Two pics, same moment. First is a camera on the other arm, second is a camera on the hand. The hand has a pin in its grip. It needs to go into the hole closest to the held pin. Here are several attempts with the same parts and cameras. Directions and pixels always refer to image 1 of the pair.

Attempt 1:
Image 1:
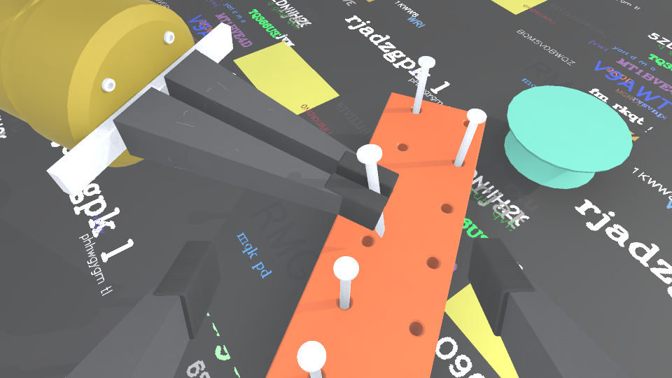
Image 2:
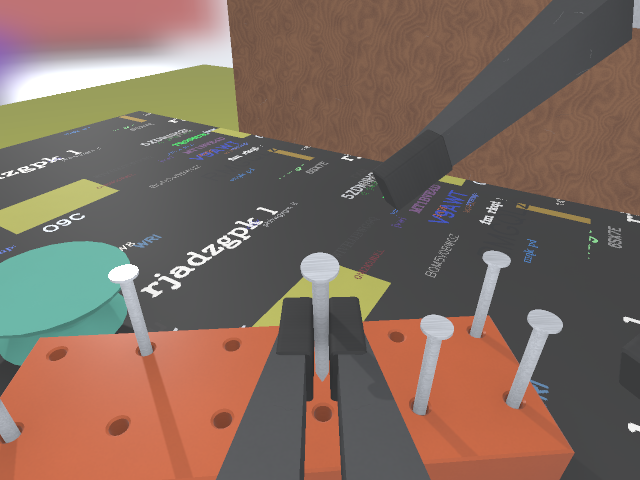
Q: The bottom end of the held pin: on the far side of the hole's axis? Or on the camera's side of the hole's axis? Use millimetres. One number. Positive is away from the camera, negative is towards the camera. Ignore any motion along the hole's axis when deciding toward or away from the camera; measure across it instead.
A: -1.2

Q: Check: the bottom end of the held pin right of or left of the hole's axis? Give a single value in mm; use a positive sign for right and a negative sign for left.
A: 5.9

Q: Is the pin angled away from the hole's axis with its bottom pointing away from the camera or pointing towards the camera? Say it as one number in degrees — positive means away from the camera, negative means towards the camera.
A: -4.1

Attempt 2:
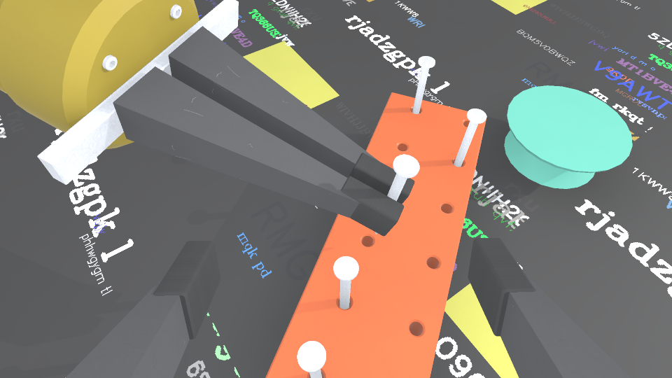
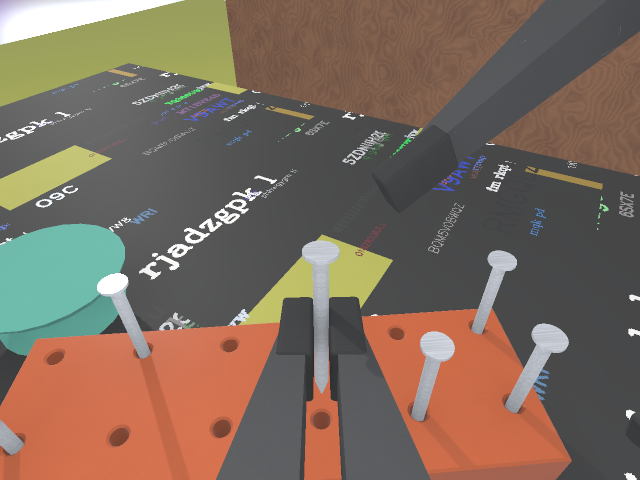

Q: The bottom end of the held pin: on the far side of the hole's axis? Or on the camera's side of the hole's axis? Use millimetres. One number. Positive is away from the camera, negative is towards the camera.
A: -1.1

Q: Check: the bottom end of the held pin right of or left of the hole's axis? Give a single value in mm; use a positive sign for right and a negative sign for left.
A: 3.4

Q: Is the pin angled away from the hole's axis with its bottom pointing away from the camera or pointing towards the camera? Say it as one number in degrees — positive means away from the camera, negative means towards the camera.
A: 1.9

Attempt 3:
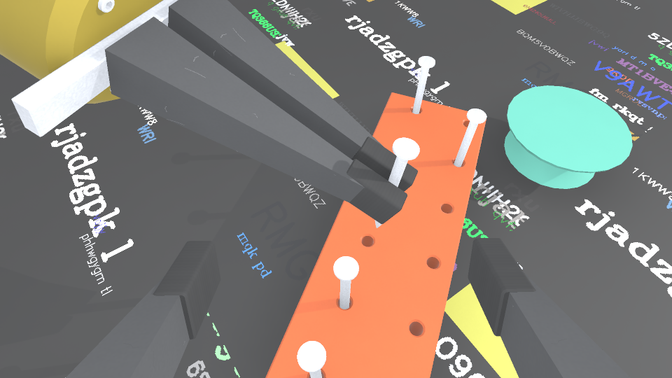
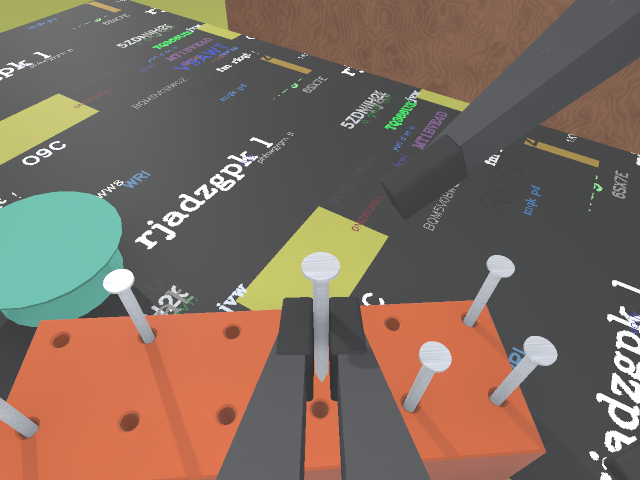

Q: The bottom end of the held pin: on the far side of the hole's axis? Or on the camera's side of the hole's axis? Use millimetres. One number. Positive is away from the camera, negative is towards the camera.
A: -0.8

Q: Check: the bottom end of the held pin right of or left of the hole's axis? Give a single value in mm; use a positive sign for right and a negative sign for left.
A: 3.3

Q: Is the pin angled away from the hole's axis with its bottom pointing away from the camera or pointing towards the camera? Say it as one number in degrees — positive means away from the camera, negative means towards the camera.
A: -1.2

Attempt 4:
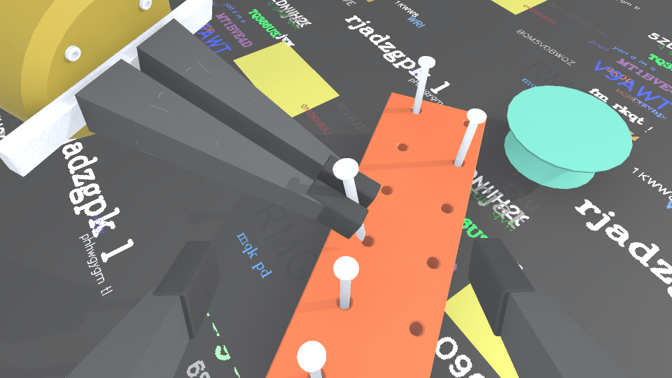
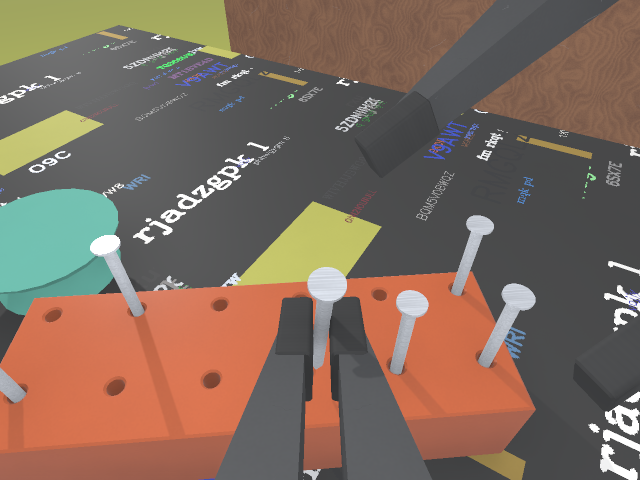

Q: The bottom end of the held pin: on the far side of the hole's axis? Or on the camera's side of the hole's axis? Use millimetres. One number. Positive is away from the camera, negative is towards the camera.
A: -3.1

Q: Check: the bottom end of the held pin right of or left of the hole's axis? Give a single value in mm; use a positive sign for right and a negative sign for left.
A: -2.4

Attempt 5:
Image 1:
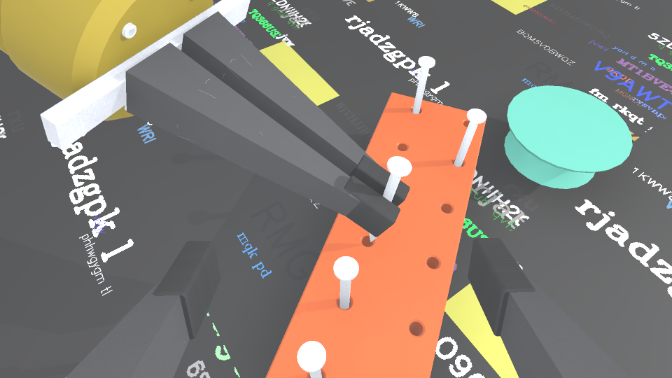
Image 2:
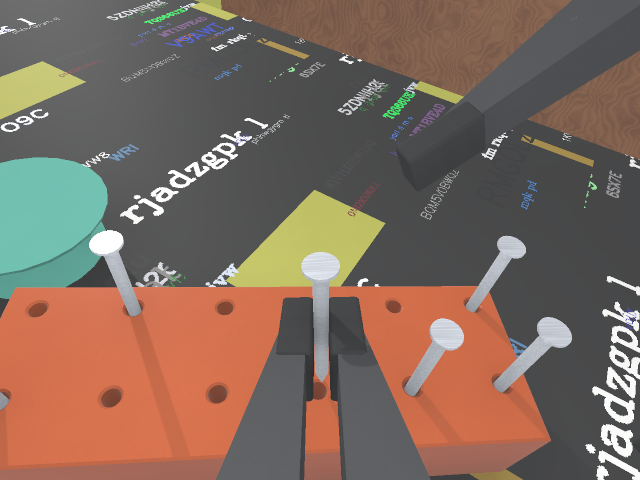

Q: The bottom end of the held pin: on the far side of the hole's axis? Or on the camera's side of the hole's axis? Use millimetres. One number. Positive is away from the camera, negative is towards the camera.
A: -1.4

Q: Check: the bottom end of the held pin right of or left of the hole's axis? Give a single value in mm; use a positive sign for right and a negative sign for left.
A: 1.6

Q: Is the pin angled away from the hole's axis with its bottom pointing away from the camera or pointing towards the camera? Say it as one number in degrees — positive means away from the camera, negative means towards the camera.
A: -4.6
